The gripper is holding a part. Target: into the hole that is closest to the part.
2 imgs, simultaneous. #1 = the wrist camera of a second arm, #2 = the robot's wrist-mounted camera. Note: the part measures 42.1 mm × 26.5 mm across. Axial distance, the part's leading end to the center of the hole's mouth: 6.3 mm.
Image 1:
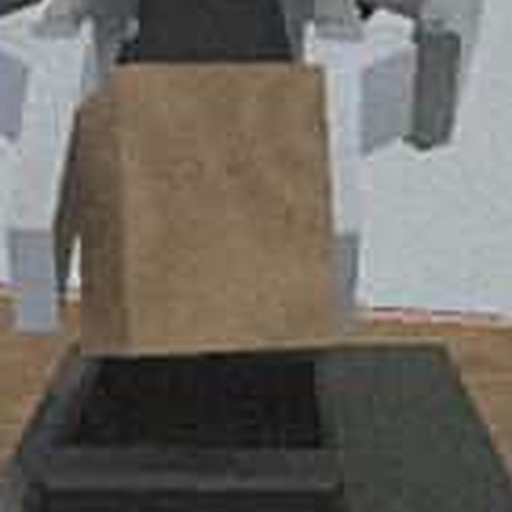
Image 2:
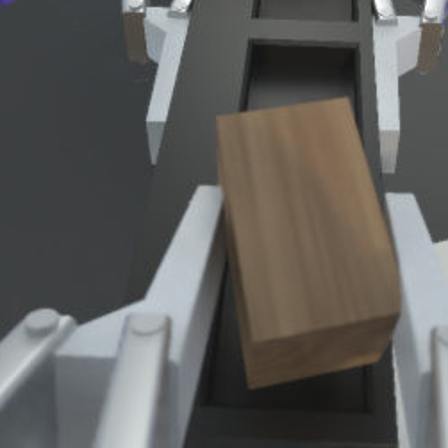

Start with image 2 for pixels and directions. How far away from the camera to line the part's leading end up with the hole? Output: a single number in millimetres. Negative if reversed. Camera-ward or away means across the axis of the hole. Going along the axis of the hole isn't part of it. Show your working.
Image 2: leading end at (292, 272), hole at (291, 292)
Image 1: leading end at (201, 349), hole at (202, 393)
Let g be the gap along the axis, d the offset away from image 2's camera, and s the offset to the right in image 2
s ≈ 0.1 mm
In image 2 it looks 4.0 mm out along the axis: 0.5 g + 0.86 d = 4.0
In image 1 it looks 5.9 mm out along the axis: 0.96 g - 0.26 d = 5.9
Solving: g = 6.4 mm, d = 0.9 mm
Answer: -0.9
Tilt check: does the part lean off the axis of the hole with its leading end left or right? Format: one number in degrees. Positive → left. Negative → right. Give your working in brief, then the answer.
Leading end at (292, 272)
30 mm back along its center line: (303, 218)
If it were straight, that would be at (294, 186)
The difference has a component of 9.2 px right
At about 5.3 px/mm, that's 9.2 / 5.3 = 1.7 mm
Its tail end leans asin(1.7 / 30) = 3° that way, so its leading end points left
Answer: +3
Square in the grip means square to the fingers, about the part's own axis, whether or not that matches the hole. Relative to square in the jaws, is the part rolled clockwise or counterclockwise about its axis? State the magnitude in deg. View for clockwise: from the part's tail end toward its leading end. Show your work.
Across its leading end, its midline runs from (232, 283) to (351, 261)
Square in the fingers, that would run from (232, 268) to (353, 276)
So it's rolled about 14° counterclockwise
Answer: counterclockwise, 14°
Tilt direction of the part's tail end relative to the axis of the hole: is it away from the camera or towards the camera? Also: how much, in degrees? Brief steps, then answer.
Leading end at (292, 272)
30 mm back along its center line: (303, 218)
If it were straight, that would be at (294, 186)
The difference has a component of 29.3 px towards the camera
At about 4.38 px/mm, that's 29.3 / 4.38 = 6.7 mm
Its tail end leans asin(6.7 / 30) = 13° that way, so its leading end points away from the camera
Answer: towards, 13°
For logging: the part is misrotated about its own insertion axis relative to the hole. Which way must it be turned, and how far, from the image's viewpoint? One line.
clockwise 15 degrees
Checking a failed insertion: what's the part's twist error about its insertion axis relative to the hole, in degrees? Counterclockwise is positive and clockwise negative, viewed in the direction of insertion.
15°
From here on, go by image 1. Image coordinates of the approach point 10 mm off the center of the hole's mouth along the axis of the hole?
(202, 321)
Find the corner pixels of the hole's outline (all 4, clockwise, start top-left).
(102, 350), (313, 352), (326, 447), (62, 444)
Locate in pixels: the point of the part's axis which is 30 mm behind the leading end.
(190, 130)
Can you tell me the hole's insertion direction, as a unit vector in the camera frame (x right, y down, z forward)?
[-0.01, 0.99, 0.15]
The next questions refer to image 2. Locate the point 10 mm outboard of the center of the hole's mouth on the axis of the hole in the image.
(292, 267)
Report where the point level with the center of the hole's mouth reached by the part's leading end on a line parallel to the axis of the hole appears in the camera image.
(292, 288)
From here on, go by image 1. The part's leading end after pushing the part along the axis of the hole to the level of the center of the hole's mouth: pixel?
(201, 395)
